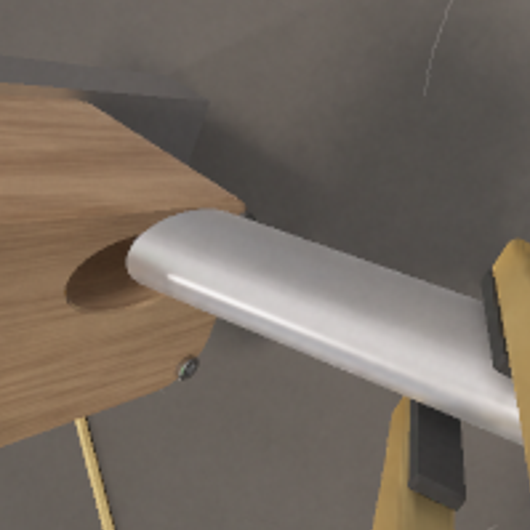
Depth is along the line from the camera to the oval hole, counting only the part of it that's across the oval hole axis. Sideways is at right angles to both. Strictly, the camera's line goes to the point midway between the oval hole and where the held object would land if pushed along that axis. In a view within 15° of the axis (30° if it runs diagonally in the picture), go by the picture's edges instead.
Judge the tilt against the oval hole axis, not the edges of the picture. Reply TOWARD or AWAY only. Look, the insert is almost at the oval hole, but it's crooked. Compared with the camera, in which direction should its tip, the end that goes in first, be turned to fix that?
TOWARD
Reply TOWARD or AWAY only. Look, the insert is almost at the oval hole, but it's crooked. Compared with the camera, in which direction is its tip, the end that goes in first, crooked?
AWAY
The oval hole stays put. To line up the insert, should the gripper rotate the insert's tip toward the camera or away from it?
Rotate the tip 6° toward the camera.
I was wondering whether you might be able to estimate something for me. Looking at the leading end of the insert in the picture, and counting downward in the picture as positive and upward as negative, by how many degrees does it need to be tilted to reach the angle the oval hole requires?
-11°
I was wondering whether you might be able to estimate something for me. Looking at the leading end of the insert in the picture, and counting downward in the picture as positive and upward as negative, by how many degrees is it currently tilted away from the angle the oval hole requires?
+11°
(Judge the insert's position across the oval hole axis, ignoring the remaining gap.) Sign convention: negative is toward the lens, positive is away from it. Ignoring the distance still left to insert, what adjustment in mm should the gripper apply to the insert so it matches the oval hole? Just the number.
5
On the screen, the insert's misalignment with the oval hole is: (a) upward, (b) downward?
(a) upward
